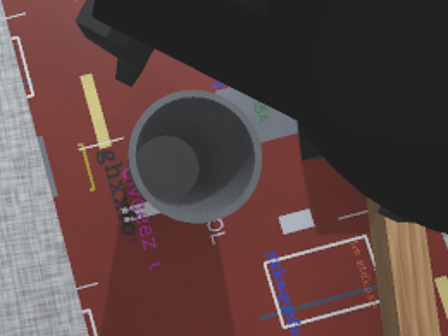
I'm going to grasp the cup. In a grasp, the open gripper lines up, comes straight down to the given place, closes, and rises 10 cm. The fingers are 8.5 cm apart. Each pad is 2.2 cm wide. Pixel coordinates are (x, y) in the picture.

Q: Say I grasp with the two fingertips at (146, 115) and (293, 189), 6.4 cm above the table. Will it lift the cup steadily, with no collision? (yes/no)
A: no
